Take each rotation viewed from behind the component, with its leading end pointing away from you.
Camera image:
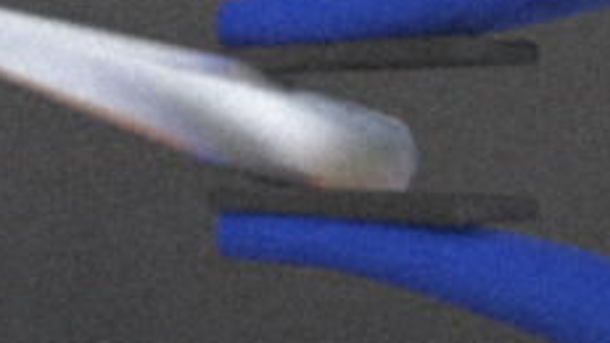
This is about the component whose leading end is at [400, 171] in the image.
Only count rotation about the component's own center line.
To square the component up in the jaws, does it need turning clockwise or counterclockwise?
counterclockwise

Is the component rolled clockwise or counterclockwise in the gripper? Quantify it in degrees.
19 degrees clockwise
